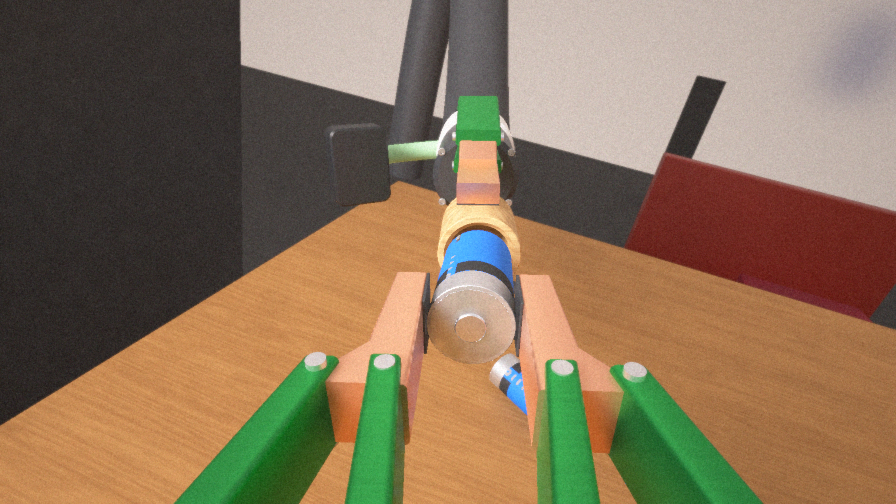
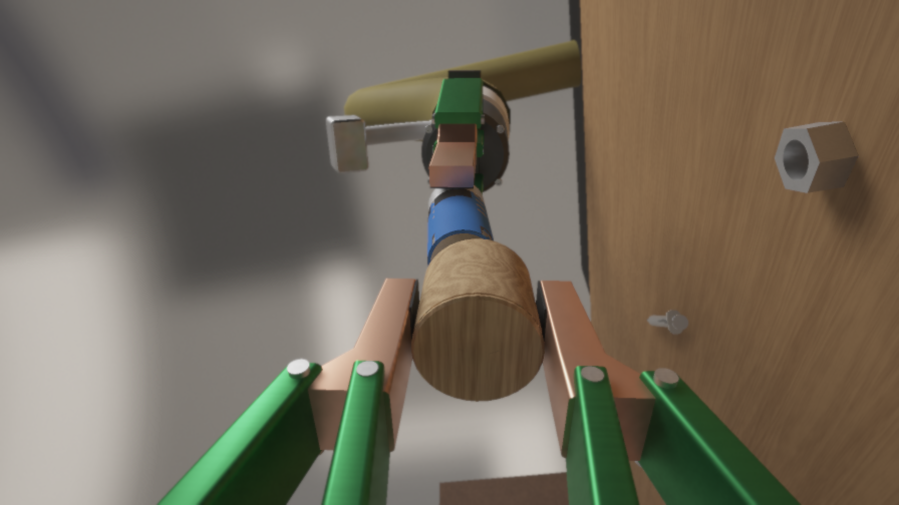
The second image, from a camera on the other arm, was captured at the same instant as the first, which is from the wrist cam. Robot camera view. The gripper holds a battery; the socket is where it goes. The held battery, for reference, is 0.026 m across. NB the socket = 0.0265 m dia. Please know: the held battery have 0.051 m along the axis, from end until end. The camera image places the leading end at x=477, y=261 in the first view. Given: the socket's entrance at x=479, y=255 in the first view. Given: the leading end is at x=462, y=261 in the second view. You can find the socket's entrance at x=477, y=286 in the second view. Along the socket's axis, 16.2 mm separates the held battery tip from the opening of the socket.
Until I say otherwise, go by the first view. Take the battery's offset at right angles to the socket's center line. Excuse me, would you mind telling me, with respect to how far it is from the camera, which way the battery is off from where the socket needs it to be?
Too near the camera
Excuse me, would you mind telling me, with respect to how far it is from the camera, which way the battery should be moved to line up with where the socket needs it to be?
Farther from the camera
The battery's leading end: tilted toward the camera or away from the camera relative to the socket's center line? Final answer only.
away
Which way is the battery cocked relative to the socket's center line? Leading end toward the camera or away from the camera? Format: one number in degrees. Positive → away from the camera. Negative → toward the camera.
+5
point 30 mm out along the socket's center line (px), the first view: x=479, y=291
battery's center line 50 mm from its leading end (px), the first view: x=470, y=326
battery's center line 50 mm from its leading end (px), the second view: x=456, y=206
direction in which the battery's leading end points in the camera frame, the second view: [0.03, 0.50, -0.87]
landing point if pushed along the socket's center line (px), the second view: x=461, y=284
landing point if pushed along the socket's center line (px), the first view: x=477, y=244
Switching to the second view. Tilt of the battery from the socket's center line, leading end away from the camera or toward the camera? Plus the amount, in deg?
away, 3 degrees
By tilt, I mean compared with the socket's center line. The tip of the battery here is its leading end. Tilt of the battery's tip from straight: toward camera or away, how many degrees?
Away, 3°
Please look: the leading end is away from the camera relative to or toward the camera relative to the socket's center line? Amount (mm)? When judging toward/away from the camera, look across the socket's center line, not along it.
toward, 0.7 mm
